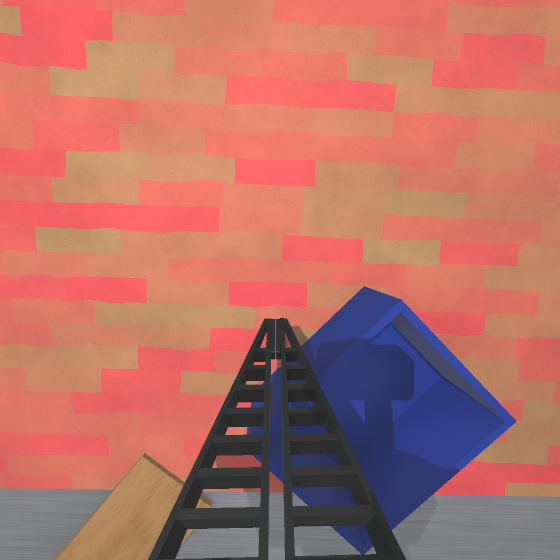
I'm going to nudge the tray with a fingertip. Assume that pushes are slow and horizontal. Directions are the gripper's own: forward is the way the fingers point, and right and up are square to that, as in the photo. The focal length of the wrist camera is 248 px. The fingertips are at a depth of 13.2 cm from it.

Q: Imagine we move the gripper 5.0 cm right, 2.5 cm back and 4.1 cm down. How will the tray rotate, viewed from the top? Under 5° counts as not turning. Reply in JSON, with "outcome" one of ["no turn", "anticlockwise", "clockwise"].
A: {"outcome": "no turn"}

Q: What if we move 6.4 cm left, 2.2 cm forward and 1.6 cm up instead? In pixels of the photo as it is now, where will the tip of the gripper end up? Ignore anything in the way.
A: (161, 273)

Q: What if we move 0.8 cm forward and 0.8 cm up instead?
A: (275, 300)

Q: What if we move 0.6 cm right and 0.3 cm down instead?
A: (286, 326)
